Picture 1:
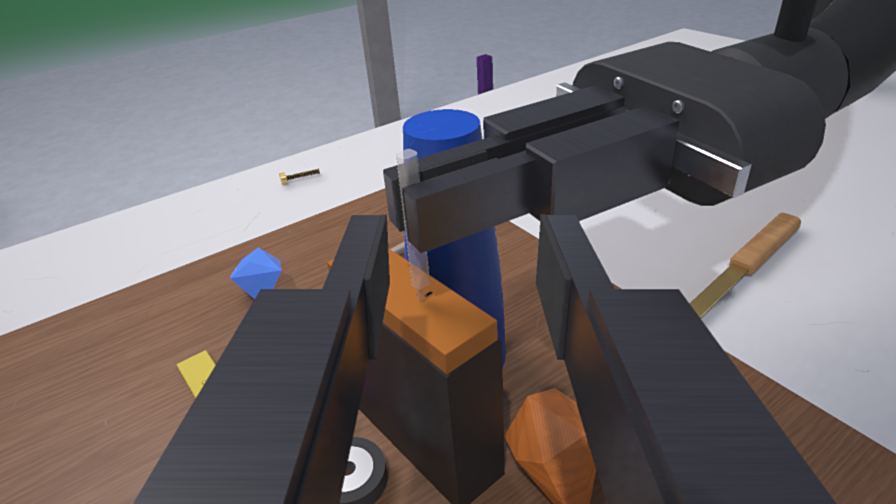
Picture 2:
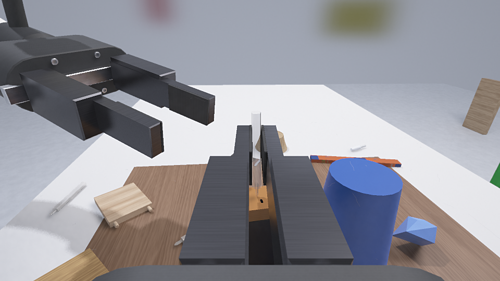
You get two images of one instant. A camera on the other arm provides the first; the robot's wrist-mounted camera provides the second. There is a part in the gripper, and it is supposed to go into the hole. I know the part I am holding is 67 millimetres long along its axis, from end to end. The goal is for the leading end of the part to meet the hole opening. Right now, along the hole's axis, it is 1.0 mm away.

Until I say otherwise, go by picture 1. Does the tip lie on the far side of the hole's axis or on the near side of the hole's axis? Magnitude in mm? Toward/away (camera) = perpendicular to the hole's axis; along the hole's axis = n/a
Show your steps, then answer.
Picture 1: tip at [422, 300], hole at [428, 294]
Picture 2: tip at [256, 196], hole at [261, 201]
Let g be the gap along the axis, d the offset away from picture 1's camera, and s the offset to the right in picture 1
s ≈ -2.6 mm
In picture 1 it looks -2.3 mm out along the axis: 0.78 g + 0.62 d = -2.3
In picture 2 it looks -3.8 mm across the axis (right is positive): 0.95 d - 0.33 s = -3.8
Solving: g = 0.9 mm, d = -4.9 mm
Answer: 4.9 mm to the near side

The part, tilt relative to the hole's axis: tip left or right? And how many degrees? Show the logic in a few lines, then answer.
Tip at [422, 300]
50 mm back along its center line: [411, 196]
If it were straight, that would be at [410, 194]
The difference has a component of 1.0 px right
At about 2.76 px/mm, that's 1.0 / 2.76 = 0.4 mm
Its tail end leans asin(0.4 / 50) = 0° that way
Answer: 0 deg

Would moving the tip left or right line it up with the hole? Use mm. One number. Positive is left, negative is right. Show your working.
Tip at [422, 300], hole at [428, 294]
Gap along the axis ≈ 1.0 mm
Pushed straight in, it lands at [422, 302]
Its miss has a component of 6.3 px left
Scale that way ≈ 2.4 px/mm
Offset = 6.3 / 2.4 = 2.6 mm
Answer: -2.6
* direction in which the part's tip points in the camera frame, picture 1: [0.06, 0.80, 0.60]
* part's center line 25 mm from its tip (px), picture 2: [256, 168]
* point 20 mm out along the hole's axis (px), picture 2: [262, 178]
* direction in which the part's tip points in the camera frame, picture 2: [0.02, 0.91, 0.42]
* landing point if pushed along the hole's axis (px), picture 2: [256, 197]

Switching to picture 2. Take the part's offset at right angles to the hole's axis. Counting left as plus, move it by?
-3.7 mm
